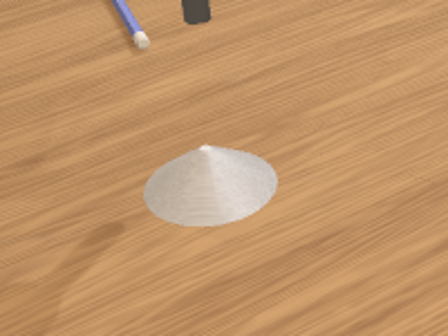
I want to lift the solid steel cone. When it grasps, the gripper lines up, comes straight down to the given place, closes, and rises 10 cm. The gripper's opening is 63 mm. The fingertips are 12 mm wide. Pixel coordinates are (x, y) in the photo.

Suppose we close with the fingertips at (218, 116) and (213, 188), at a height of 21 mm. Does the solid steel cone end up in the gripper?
No.
